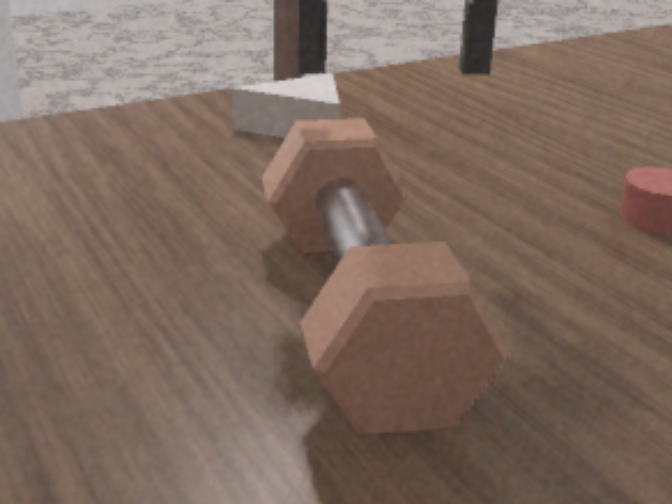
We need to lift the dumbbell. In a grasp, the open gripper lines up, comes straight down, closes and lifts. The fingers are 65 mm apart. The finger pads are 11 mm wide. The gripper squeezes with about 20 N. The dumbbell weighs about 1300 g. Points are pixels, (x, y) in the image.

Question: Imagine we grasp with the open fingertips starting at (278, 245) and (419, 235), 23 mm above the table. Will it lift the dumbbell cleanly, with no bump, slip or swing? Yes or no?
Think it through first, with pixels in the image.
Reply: Way in: clear.
The fingers overlap it by 19 mm from their tips.
Width at the pads: 23 mm
Once gripped, the pads press on it head-on.
Weight: about 1300 g
Center of mass: (362, 249), 22 mm horizontally from the middle of where it's gripped
That's more twist than the pads can resist.
Answer: No
